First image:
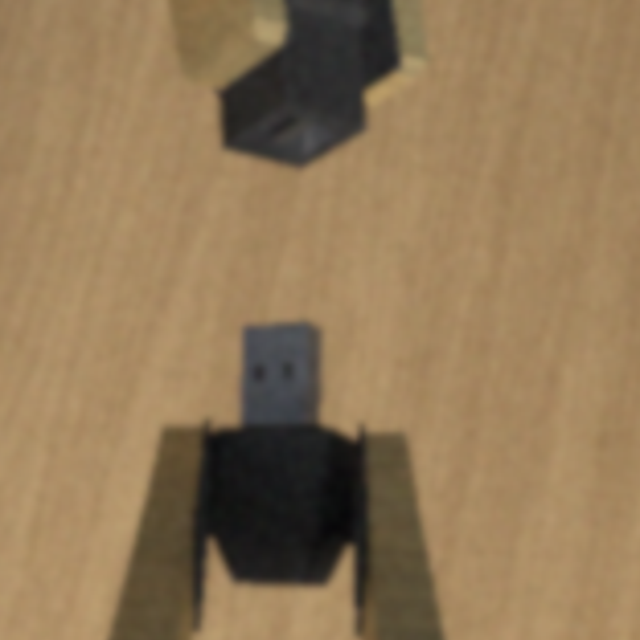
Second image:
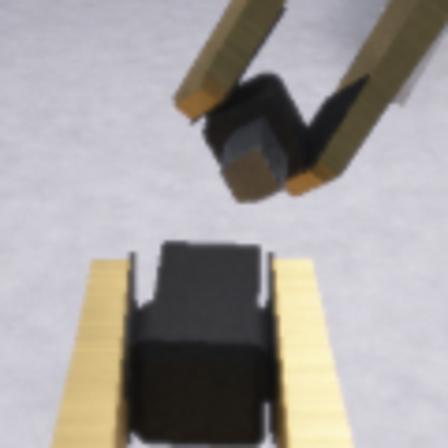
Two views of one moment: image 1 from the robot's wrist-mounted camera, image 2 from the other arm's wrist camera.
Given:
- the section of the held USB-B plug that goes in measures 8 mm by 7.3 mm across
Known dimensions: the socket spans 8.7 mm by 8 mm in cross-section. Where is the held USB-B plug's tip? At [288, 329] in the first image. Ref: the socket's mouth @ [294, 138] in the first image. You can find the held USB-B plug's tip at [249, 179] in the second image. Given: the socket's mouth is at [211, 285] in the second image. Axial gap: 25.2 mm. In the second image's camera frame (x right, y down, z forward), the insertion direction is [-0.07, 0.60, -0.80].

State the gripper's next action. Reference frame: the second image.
Swing the held USB-B plug's tail end 2 degrees left and 7 degrees to the near side, pivoting on its tip. Roll it 30 degrees counterclockwise, as seen from its tail end. Shift the held USB-B plug 4.0 mm left and 1.5 mm to the far side. Then guide it straight in.
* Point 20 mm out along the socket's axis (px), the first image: [306, 295]
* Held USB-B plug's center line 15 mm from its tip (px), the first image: [283, 459]
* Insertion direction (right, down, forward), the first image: [-0.07, -0.98, 0.20]
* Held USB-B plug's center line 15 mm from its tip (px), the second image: [256, 140]
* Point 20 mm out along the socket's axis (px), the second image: [219, 204]
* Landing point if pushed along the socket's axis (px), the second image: [242, 278]
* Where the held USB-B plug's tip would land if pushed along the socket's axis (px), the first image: [273, 126]
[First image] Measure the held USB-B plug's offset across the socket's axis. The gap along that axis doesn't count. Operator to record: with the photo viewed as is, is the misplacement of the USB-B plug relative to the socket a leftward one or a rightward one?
Leftward
